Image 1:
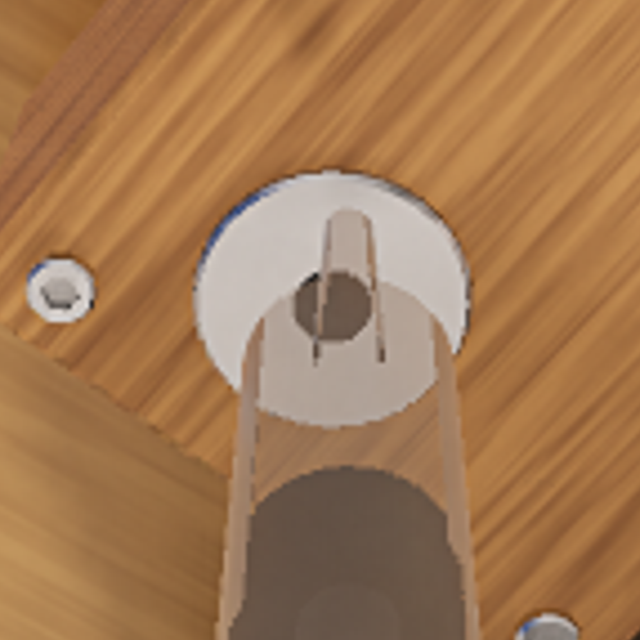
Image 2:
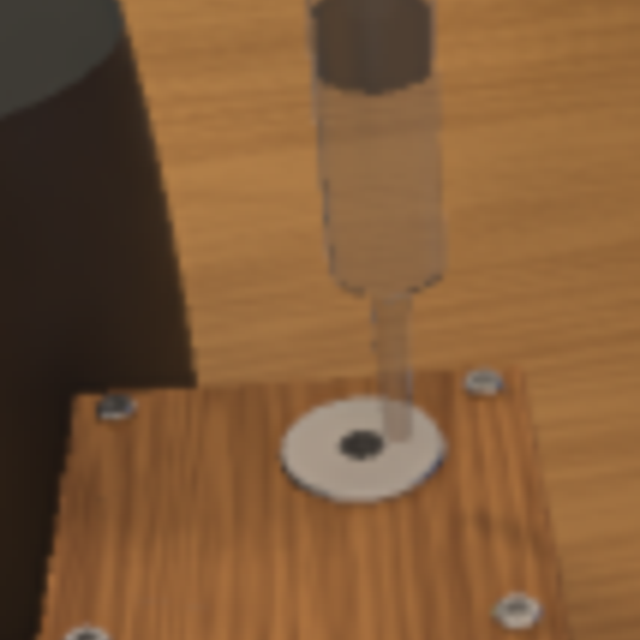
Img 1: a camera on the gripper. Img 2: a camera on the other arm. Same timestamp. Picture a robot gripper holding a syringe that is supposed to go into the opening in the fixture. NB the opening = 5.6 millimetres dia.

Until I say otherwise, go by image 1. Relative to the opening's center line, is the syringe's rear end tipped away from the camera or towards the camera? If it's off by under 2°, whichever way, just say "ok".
ok
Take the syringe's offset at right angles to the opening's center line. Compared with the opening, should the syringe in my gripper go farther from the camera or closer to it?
It should go farther from the camera.
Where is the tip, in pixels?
(348, 232)
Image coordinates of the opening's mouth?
(332, 306)
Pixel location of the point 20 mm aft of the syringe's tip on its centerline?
(348, 359)
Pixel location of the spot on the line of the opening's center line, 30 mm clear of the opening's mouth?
(329, 511)
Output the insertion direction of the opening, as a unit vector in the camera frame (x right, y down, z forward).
[0.00, -0.42, 0.91]
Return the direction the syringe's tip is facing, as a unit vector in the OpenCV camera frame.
[0.00, -0.42, 0.91]
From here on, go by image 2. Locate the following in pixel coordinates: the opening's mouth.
(361, 444)
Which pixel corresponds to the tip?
(398, 434)
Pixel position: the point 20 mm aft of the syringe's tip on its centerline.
(388, 282)
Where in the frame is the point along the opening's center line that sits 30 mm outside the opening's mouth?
(343, 221)
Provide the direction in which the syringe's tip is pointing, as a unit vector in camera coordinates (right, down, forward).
[0.02, 0.77, 0.64]
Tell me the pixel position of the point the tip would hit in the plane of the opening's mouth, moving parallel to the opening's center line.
(401, 479)
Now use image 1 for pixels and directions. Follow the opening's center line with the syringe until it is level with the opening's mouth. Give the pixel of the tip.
(348, 197)
